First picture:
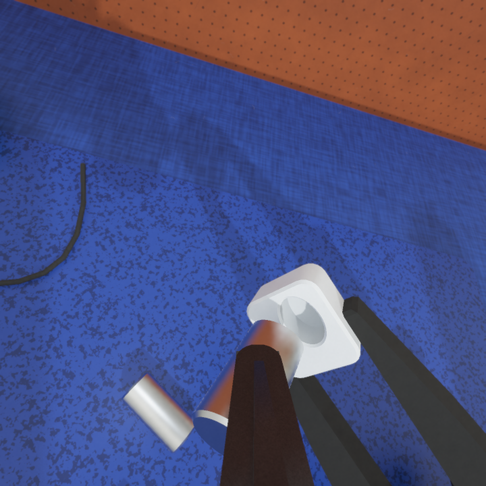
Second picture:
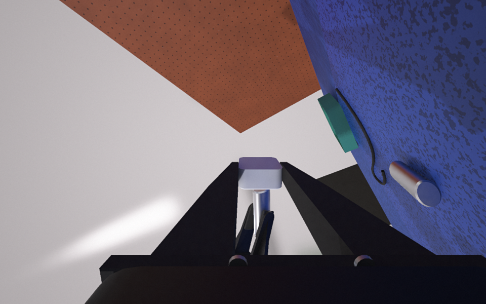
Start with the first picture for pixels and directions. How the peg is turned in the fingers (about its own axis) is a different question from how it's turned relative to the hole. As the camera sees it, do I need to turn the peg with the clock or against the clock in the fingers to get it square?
against
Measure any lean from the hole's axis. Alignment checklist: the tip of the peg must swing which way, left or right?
left
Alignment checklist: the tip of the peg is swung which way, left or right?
right
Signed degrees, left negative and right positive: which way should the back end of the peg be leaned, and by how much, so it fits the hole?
+3°
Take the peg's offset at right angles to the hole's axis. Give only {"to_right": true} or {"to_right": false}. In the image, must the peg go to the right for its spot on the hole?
{"to_right": true}
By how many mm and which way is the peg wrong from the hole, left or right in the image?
6.8 mm left
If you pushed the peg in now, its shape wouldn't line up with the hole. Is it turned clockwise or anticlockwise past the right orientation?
It's turned anticlockwise past it.
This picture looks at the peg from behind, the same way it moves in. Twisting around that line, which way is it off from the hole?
Counterclockwise.
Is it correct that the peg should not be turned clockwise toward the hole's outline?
No
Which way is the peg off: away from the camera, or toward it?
away
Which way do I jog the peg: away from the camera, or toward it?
toward
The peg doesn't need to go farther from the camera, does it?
No, it doesn't.
